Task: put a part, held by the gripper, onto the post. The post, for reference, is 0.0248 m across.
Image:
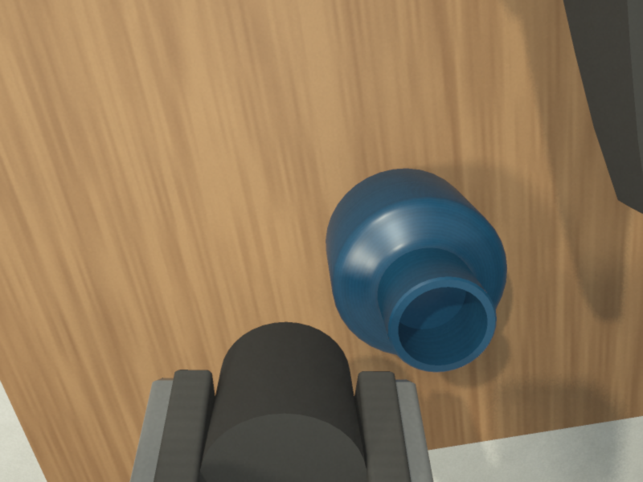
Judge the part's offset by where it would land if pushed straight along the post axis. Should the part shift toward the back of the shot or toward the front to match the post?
Toward the front
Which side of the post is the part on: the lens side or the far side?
the far side
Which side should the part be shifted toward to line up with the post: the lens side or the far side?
the lens side
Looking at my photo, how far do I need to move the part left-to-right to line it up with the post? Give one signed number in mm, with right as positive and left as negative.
+37 mm
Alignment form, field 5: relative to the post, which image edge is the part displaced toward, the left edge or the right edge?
Left edge
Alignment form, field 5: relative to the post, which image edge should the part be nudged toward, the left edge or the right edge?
Right edge
